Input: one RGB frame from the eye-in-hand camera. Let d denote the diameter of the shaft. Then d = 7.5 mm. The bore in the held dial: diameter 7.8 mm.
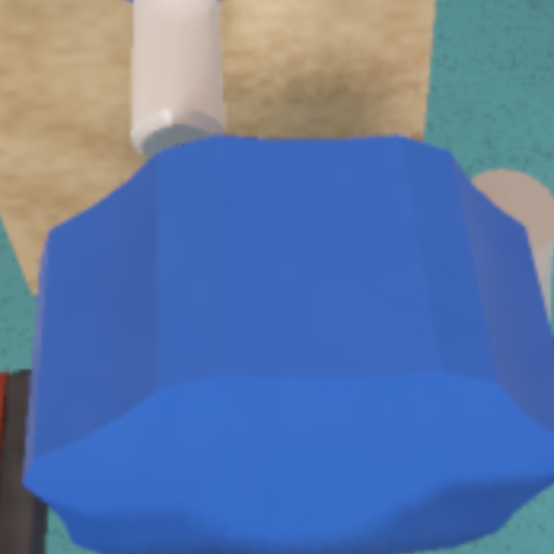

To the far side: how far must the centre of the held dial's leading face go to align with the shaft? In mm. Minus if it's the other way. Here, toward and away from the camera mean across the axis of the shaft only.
0.4
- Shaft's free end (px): (178, 146)
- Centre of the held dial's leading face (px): (283, 266)
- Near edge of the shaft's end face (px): (176, 124)
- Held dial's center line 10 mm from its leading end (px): (294, 400)
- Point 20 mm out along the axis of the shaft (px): (182, 387)
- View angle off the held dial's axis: 60°
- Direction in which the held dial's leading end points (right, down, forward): [-0.05, -0.74, 0.68]
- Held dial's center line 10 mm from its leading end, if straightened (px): (294, 400)
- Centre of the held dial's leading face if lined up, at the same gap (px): (180, 274)
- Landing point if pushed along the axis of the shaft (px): (273, 138)
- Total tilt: 0°
